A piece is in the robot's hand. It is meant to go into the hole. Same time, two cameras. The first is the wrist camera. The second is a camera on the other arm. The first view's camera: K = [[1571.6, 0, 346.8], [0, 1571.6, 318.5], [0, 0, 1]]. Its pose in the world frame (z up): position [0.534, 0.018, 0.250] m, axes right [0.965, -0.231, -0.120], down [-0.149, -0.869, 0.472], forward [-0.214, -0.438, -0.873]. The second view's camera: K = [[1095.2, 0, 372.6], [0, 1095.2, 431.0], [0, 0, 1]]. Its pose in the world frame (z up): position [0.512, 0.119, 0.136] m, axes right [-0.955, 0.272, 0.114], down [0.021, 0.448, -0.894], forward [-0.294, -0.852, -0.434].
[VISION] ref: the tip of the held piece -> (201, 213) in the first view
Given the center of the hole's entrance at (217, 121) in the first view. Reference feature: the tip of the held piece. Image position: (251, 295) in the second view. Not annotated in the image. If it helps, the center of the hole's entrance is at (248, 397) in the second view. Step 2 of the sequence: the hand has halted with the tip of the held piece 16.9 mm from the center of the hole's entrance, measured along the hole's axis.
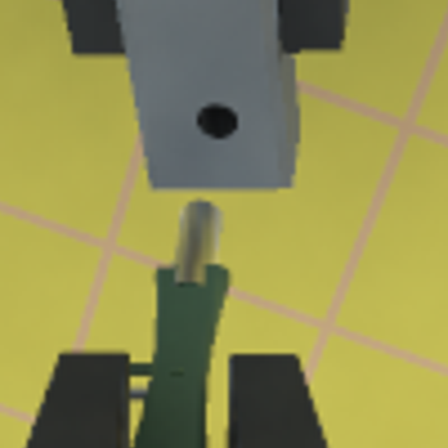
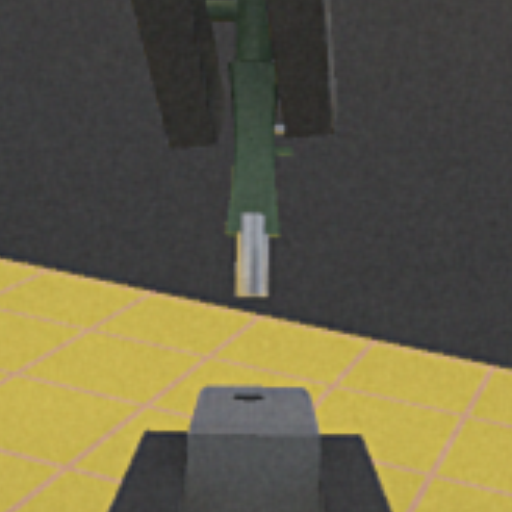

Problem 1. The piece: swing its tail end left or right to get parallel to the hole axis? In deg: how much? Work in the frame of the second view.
Right, 0.2°

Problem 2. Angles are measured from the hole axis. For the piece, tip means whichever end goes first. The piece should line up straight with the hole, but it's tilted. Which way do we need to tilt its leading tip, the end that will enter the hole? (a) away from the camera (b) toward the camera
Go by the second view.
a

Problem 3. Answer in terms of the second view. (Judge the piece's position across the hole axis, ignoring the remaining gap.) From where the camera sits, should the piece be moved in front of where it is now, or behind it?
in front
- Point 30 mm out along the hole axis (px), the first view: (186, 268)
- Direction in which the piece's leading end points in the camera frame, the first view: [0.04, -0.79, 0.62]
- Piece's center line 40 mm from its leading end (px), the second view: (255, 52)
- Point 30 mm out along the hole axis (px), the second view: (252, 216)
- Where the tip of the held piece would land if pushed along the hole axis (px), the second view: (249, 395)
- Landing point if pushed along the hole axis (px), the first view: (218, 134)

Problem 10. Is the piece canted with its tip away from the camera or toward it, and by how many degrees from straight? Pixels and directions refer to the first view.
Tip toward the camera, 9.3°

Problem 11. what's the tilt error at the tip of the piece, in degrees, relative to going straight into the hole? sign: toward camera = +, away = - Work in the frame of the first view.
+9.3°
